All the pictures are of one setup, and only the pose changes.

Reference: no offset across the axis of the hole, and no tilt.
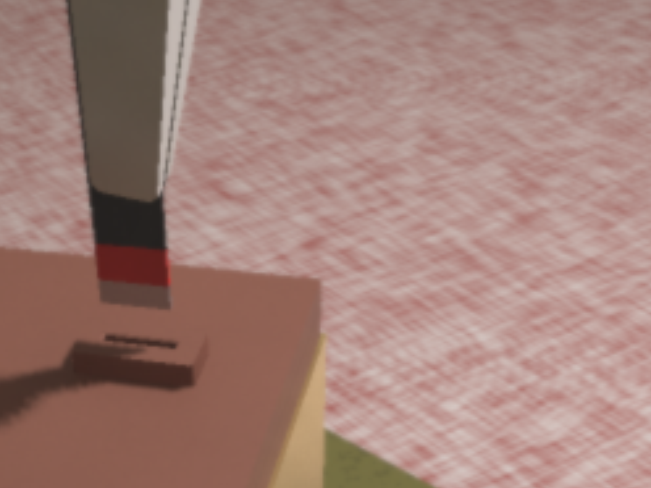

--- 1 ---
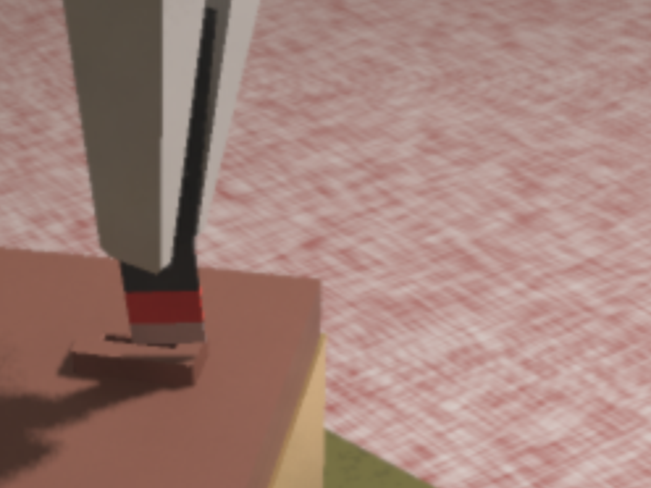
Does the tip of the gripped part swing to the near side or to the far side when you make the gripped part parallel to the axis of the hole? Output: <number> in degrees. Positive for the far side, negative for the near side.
-8
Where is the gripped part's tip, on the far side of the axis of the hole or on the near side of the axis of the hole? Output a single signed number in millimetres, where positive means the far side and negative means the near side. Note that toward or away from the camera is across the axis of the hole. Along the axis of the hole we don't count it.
-4.2
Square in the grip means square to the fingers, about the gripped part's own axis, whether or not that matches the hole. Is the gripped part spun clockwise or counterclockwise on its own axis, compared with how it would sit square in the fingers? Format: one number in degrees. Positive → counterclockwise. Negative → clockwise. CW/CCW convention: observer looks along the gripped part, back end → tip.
24
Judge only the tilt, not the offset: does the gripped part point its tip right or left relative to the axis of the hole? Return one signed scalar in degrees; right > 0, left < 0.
3
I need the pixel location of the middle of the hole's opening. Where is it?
[139, 340]
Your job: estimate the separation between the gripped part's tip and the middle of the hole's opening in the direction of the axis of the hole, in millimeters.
2.4

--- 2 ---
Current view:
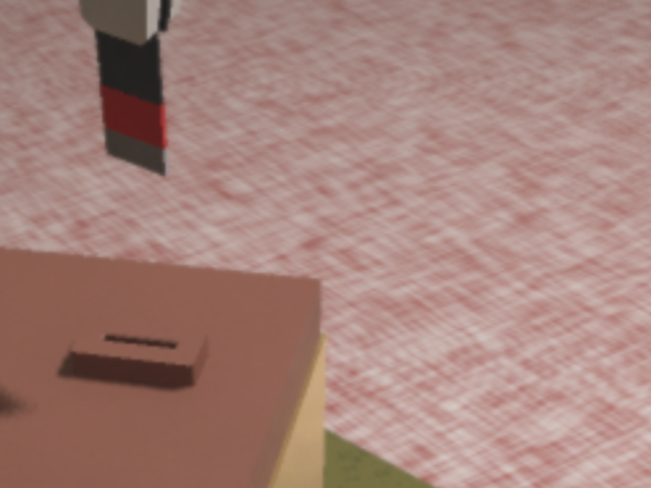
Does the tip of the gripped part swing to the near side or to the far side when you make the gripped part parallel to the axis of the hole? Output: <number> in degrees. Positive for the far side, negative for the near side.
0
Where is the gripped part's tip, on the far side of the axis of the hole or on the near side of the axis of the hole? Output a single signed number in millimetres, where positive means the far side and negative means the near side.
-0.6
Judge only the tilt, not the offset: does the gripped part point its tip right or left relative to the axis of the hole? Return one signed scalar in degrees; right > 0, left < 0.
0
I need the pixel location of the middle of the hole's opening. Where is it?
[139, 340]
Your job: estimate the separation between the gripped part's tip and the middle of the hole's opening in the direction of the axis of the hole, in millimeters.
29.3

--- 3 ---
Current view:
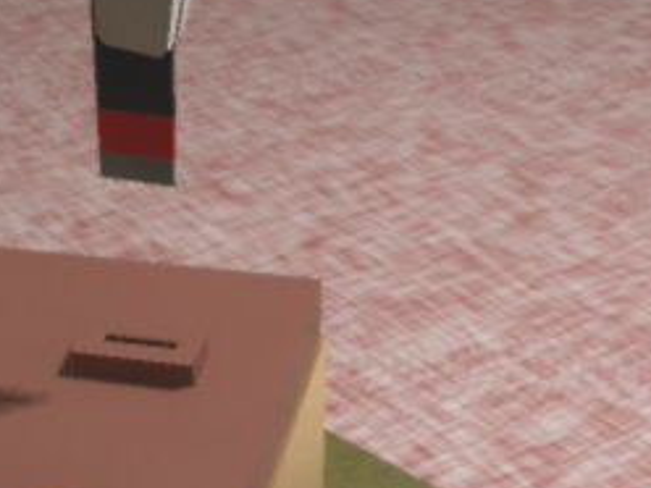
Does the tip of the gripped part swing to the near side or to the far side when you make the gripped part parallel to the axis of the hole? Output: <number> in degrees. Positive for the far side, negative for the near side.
0
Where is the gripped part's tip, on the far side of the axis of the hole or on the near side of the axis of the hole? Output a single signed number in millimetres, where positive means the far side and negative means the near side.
-0.8
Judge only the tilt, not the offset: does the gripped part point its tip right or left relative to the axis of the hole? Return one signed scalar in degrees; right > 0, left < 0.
-3
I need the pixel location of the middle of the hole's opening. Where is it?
[139, 340]
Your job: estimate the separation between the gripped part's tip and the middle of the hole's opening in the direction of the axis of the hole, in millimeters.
26.9

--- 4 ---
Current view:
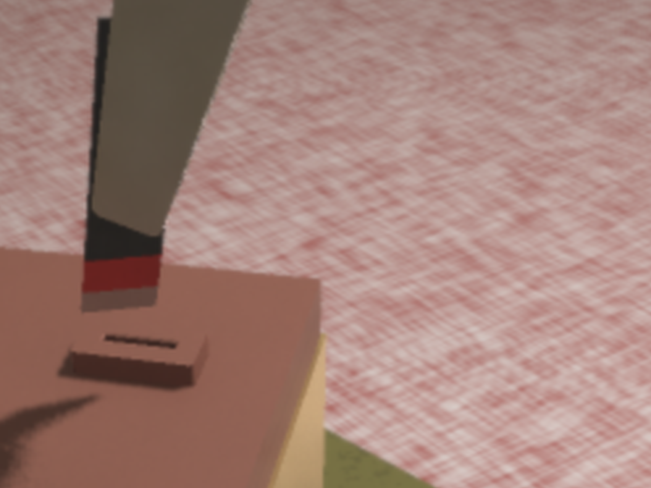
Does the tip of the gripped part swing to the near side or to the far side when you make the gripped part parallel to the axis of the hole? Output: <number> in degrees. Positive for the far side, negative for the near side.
-14
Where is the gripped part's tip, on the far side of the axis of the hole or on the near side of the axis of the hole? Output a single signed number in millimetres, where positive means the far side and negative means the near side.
-6.2
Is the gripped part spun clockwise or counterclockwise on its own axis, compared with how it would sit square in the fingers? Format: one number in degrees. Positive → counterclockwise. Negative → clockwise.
28
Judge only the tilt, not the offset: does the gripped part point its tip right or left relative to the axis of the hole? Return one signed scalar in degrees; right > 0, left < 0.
-8
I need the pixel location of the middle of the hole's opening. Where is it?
[139, 340]
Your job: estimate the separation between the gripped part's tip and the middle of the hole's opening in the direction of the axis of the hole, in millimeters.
10.5

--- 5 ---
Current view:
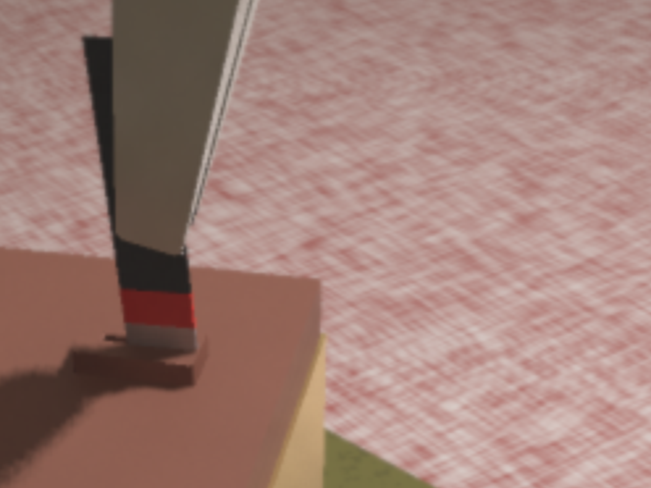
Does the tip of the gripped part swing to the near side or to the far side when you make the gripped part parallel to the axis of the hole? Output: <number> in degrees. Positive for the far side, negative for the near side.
-1
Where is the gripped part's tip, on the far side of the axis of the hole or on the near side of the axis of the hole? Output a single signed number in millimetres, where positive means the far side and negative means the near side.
-2.3
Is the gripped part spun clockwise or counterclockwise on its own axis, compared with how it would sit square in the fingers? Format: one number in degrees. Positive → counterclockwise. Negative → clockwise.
1
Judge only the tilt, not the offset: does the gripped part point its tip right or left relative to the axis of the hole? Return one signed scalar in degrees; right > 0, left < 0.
2
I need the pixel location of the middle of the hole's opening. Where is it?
[139, 340]
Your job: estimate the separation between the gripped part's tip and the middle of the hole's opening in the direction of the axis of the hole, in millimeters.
0.3

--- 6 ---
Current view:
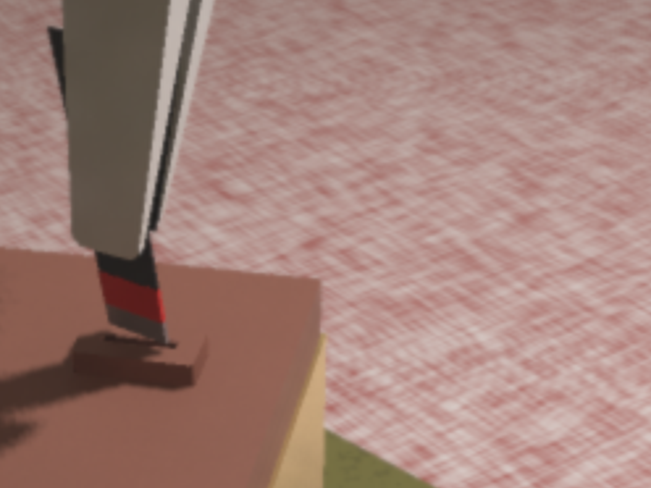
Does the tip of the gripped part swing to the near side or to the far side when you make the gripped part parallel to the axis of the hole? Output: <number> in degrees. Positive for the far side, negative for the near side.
-4
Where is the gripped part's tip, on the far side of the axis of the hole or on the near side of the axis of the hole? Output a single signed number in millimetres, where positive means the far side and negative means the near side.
0.0
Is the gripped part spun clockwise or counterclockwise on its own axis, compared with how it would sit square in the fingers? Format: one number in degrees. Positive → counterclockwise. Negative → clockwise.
-20
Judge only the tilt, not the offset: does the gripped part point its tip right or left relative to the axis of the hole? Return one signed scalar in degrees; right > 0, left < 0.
4
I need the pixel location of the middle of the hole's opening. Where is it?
[139, 340]
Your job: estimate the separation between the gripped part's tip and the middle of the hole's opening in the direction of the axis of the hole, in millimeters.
1.5
